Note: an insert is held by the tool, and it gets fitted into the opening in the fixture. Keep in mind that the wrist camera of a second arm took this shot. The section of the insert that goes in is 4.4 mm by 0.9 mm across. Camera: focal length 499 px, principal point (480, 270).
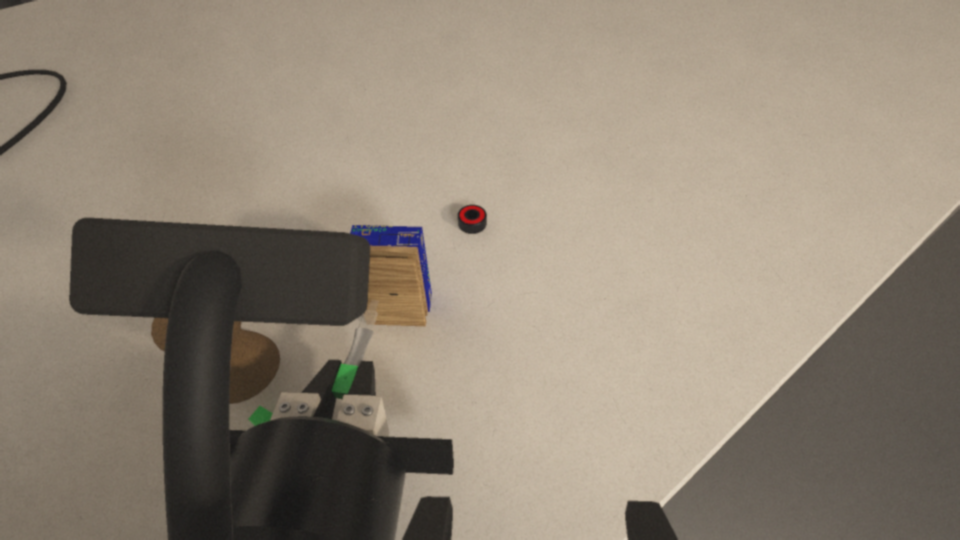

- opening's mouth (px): (393, 294)
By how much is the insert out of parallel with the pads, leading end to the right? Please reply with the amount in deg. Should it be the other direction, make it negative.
6
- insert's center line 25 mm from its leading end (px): (361, 339)
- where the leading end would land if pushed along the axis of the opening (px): (376, 295)
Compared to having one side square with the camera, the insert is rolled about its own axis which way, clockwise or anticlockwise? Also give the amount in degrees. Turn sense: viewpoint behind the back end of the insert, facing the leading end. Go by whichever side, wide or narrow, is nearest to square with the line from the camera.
Hard to tell from this view: probably between 14 degrees clockwise and 39 degrees anticlockwise. A closer look or another angle would help.
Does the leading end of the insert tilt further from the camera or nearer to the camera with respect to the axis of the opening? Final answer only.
nearer
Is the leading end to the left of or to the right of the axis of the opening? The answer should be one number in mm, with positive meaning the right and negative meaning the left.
-9.5
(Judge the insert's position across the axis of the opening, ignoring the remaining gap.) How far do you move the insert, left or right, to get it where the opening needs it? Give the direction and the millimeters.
9.5 mm right
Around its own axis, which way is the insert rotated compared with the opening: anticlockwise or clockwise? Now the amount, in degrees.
Can't tell exactly from this view: somewhere between 20 degrees clockwise and 33 degrees anticlockwise. I'd look again from closer, or from another side.
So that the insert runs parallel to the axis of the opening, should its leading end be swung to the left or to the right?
left
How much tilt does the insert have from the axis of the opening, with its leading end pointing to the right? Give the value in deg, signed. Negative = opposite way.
6
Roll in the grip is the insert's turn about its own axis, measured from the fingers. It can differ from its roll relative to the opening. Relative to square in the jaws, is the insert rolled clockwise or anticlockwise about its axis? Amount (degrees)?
Can't tell exactly from this view: somewhere between 45 degrees clockwise and 8 degrees anticlockwise. I'd look again from closer, or from another side.
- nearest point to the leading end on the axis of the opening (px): (392, 299)
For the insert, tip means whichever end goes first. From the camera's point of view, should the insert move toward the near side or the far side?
Toward the near side.
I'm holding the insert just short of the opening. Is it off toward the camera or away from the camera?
It's off away from the camera.
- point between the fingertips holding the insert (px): (352, 363)
